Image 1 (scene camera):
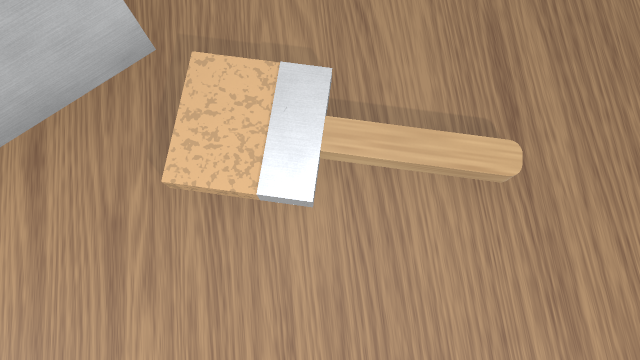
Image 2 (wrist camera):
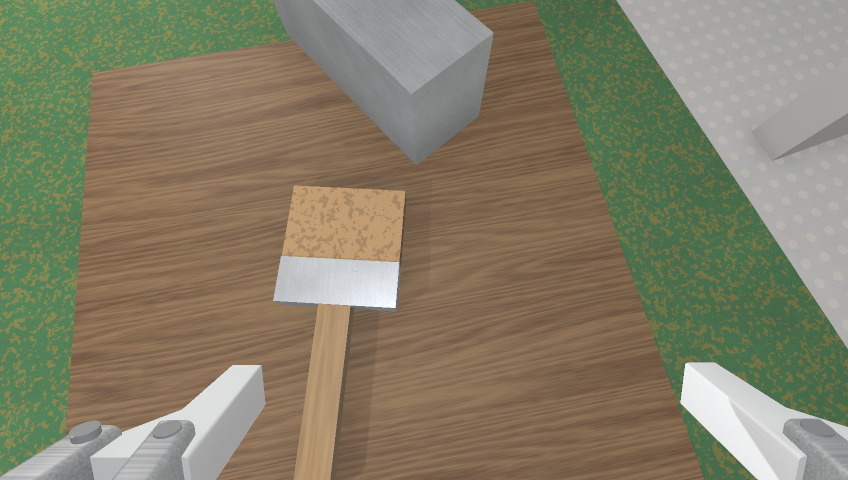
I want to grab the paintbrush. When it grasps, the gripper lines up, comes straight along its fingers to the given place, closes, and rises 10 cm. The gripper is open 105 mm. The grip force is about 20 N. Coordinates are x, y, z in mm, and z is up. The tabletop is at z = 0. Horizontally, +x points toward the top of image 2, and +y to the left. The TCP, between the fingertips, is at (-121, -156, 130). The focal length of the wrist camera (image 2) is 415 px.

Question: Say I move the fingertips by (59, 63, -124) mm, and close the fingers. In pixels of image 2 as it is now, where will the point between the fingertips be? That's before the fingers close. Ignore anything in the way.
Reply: (340, 272)

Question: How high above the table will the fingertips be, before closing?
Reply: 6 mm

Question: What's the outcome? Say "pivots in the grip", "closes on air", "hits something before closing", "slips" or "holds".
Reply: holds

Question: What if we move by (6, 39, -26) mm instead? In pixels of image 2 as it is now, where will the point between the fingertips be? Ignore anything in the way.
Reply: (338, 363)

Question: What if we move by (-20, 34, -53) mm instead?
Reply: (366, 439)

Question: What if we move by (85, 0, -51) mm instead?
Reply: (453, 174)

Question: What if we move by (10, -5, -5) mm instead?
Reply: (487, 343)

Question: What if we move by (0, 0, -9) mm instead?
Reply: (468, 384)

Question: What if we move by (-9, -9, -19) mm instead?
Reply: (497, 418)

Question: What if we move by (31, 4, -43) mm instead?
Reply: (446, 294)

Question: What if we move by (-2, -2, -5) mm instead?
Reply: (476, 394)
